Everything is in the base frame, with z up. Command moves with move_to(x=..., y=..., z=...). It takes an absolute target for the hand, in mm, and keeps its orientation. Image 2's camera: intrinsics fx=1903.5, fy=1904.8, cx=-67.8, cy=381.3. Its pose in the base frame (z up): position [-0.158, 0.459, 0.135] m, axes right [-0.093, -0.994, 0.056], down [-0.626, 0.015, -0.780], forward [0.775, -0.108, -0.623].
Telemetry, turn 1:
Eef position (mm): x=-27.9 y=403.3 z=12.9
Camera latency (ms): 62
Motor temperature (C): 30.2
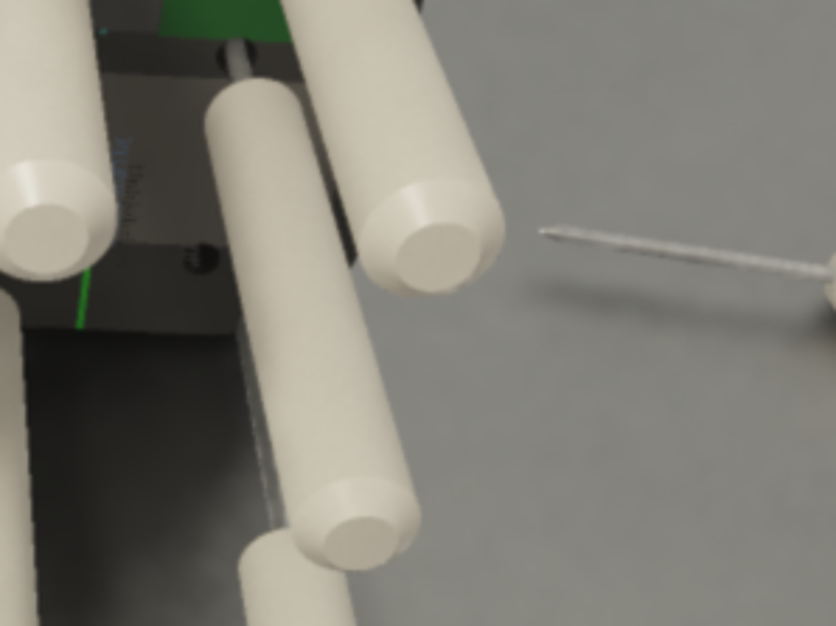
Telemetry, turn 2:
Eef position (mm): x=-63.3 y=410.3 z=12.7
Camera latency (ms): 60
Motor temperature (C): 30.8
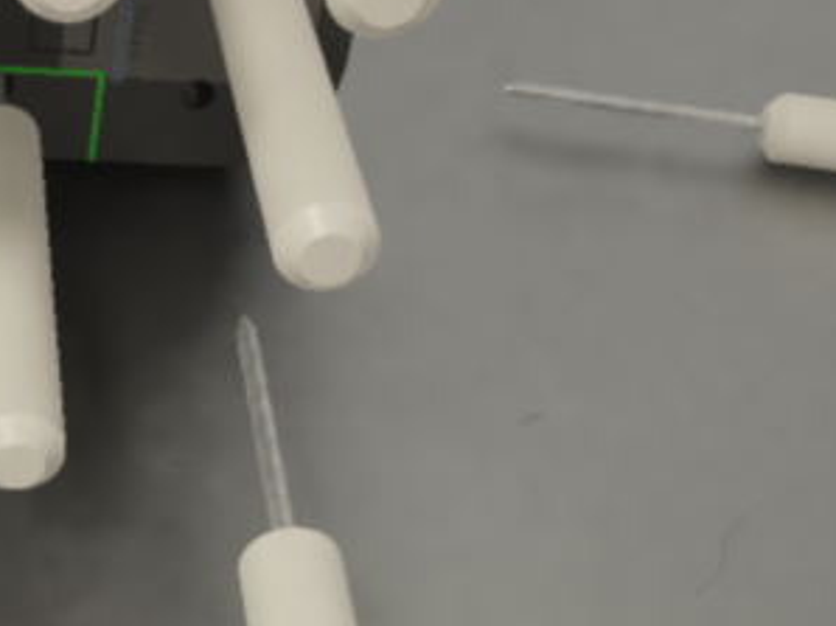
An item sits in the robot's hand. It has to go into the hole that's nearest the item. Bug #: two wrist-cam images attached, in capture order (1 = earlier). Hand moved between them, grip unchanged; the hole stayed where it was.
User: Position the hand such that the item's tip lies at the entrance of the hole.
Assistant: move_to(x=-20.4, y=406.7, z=15.0)
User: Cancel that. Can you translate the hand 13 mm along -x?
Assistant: move_to(x=-76.3, y=410.3, z=12.7)
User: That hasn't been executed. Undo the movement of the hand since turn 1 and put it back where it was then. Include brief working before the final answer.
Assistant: Now at x=-63.3 y=410.3 z=12.7
Move by x=35.4 y=-7.0 z=0.2
x: -63.3 + 35.4 = -27.9
y: 410.3 - 7.0 = 403.3
z: 12.7 + 0.2 = 12.9
=> move_to(x=-27.9, y=403.3, z=12.9)
